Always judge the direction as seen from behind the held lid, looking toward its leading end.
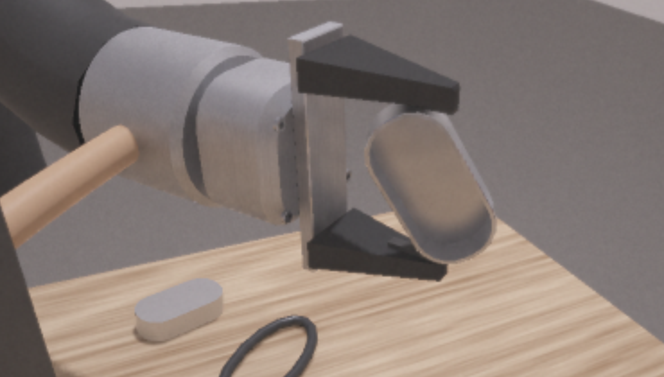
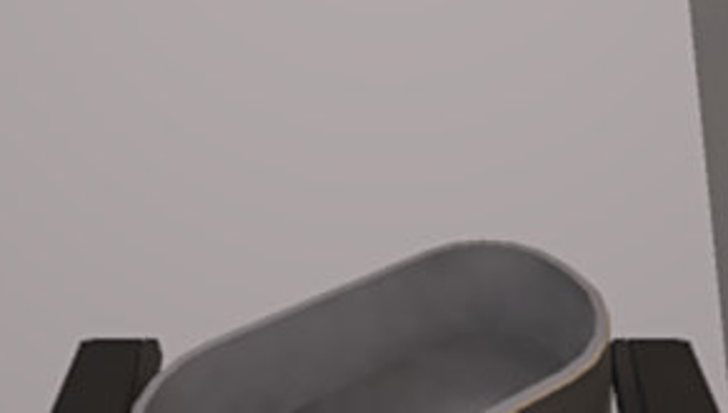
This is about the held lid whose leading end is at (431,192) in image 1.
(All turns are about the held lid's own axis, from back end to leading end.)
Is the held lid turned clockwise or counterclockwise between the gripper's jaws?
Clockwise

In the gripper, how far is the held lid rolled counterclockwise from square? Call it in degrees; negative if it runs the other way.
-30
